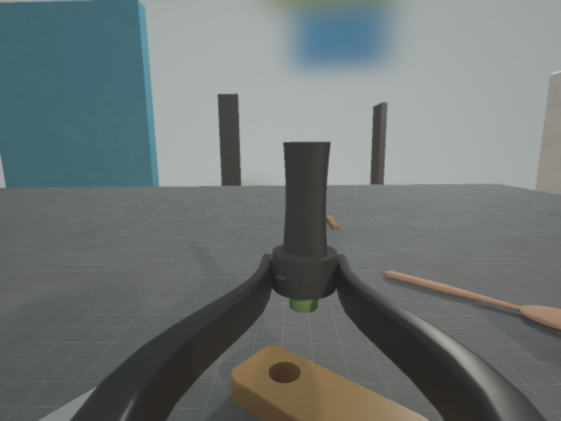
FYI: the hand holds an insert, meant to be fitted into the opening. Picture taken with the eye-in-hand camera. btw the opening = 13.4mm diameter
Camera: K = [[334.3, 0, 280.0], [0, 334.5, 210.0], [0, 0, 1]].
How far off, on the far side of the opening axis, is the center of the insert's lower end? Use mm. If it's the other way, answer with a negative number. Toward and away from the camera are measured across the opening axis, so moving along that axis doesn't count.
2.3
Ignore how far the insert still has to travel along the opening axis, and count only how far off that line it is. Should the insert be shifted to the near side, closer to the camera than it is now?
Yes
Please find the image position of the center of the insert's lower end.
(303, 306)
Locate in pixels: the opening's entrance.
(284, 372)
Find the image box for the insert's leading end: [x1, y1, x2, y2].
[289, 300, 317, 313]
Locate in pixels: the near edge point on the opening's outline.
(284, 383)
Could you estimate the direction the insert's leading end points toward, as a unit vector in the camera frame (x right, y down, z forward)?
[0.00, 0.98, 0.19]
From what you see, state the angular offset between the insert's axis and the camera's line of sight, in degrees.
63
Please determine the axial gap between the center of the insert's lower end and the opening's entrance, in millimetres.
28.0
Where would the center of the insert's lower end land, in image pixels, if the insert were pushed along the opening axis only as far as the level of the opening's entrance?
(303, 368)
